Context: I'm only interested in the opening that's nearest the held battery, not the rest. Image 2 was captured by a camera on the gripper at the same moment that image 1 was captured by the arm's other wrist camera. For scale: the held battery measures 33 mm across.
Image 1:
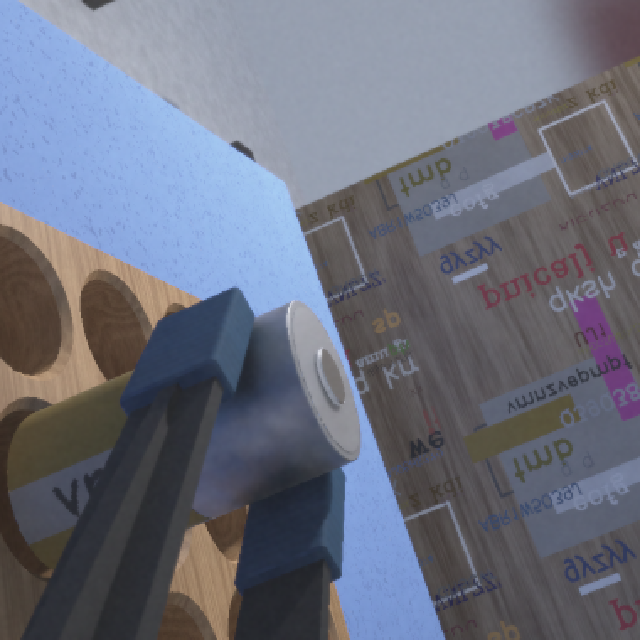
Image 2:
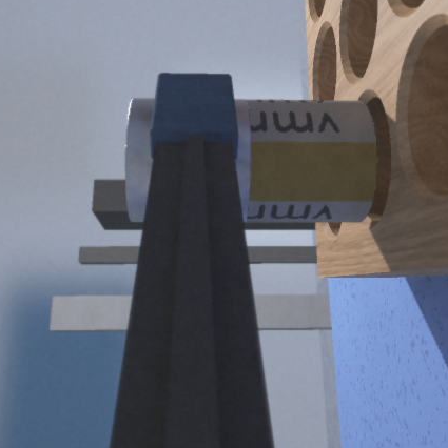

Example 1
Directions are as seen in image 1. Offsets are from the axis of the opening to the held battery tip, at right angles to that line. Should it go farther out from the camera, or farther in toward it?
Farther out from the camera, 1.7 mm.

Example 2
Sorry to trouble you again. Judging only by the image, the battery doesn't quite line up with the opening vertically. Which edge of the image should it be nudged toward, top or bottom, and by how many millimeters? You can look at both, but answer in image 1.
Top, 1.5 mm
